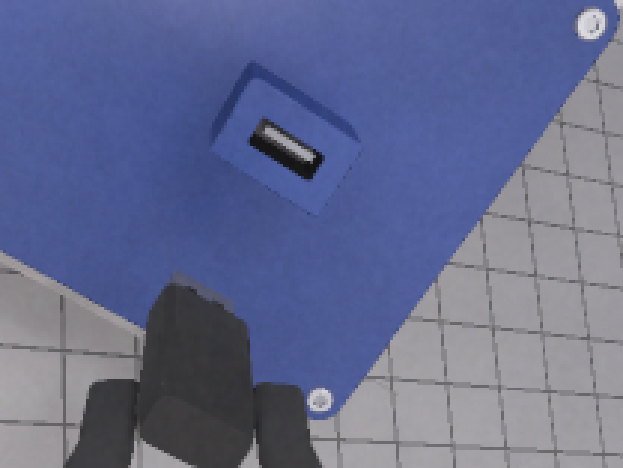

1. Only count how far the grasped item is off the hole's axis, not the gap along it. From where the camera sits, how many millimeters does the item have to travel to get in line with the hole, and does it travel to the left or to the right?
17.4 mm, to the right

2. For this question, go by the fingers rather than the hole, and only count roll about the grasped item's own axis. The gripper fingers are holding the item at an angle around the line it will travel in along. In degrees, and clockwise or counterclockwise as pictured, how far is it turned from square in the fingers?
29 degrees, clockwise

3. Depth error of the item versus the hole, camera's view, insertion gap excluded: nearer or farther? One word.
farther

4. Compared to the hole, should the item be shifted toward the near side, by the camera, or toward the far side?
Toward the near side, 22.7 mm.
